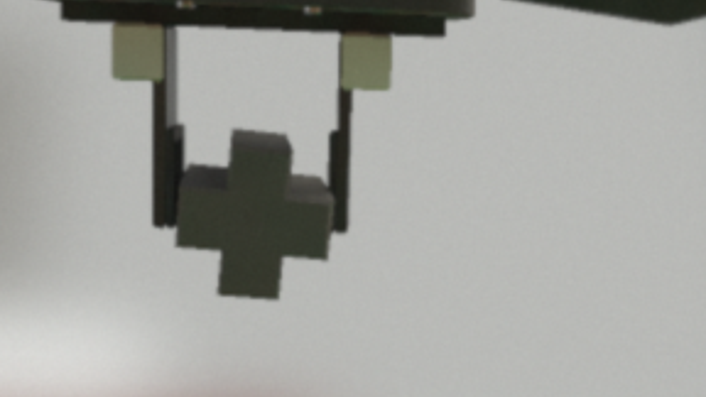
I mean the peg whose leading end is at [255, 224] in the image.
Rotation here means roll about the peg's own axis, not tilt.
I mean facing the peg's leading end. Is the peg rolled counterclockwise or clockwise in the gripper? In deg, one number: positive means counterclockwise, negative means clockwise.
-4
